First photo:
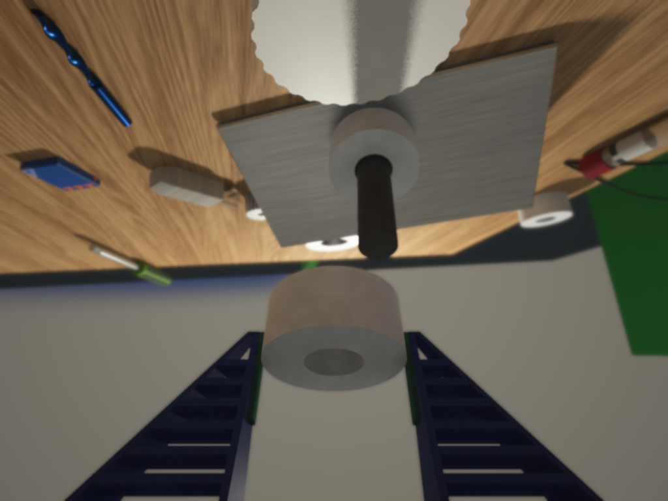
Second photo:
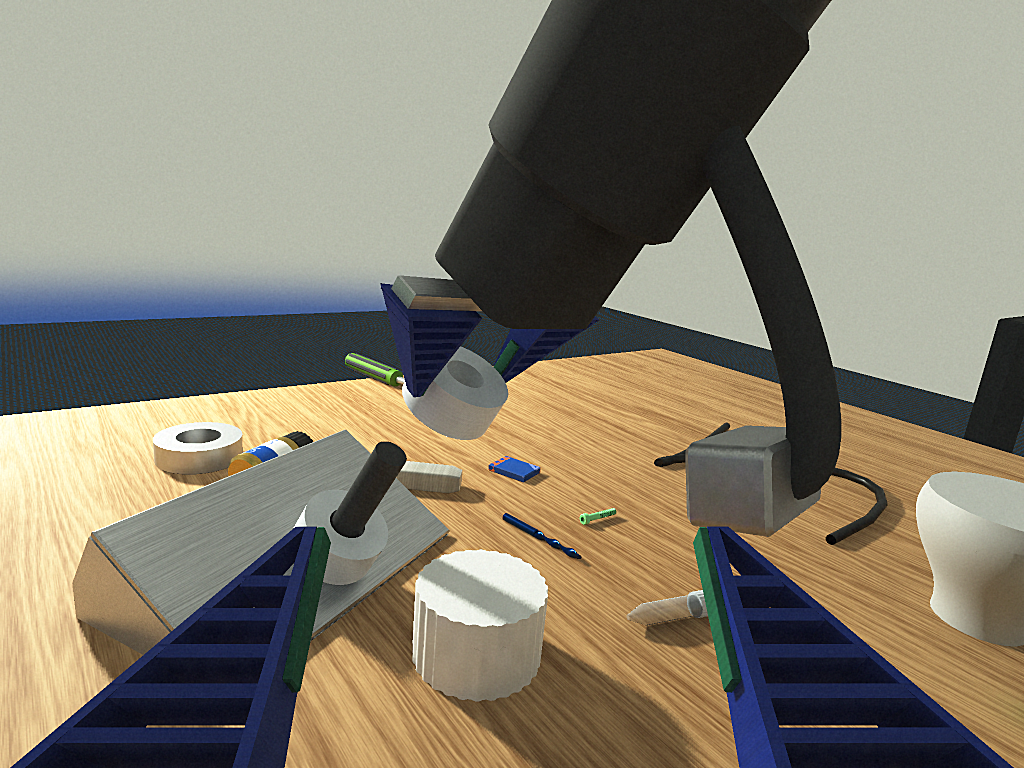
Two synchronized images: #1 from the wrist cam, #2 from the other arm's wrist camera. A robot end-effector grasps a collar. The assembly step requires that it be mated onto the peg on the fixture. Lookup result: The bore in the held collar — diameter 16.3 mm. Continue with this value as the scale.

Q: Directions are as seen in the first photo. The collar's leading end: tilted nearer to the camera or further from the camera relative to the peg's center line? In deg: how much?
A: 0°
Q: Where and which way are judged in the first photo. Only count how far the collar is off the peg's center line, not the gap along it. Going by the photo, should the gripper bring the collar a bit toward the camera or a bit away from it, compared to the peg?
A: A bit away from the camera, 1.1 mm.
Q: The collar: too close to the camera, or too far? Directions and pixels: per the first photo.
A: Too close
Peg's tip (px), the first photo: [378, 246]
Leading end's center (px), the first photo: [334, 306]
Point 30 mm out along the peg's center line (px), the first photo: [382, 320]
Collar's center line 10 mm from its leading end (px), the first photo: [334, 336]
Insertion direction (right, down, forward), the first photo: [0.04, -0.74, 0.68]
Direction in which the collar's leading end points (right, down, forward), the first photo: [0.00, -0.74, 0.68]
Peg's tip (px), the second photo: [391, 453]
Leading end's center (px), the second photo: [445, 406]
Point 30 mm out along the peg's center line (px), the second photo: [424, 400]
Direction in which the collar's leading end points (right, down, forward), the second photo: [-0.49, 0.74, 0.47]
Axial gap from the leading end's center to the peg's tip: 25.8 mm
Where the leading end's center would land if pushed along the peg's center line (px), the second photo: [417, 450]
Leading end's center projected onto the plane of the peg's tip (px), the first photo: [336, 244]
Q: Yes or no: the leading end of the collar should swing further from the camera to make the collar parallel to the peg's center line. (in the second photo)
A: No
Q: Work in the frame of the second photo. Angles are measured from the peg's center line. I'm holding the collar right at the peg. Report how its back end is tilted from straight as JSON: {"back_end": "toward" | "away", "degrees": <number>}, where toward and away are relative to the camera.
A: {"back_end": "toward", "degrees": 2}
